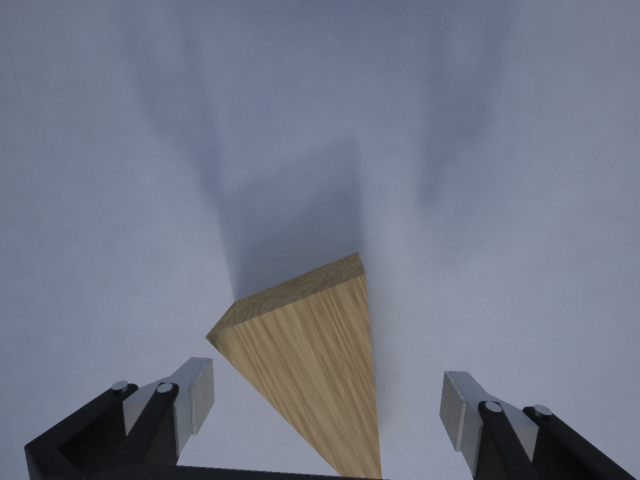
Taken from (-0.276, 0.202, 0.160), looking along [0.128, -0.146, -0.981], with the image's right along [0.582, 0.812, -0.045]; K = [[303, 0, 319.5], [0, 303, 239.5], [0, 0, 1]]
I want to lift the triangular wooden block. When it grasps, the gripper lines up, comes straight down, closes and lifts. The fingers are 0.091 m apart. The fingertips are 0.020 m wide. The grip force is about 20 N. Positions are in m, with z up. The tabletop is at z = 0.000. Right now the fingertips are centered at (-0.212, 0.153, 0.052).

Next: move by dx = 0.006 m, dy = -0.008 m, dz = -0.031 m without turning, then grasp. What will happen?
It's held firmly, and lifts cleanly.

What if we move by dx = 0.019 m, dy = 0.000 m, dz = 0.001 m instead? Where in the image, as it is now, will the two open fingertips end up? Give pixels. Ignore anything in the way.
(243, 416) and (467, 429)

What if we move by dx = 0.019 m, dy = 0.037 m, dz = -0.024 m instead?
(317, 339) and (514, 349)

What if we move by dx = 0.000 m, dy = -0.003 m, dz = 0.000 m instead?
(209, 383) and (435, 396)
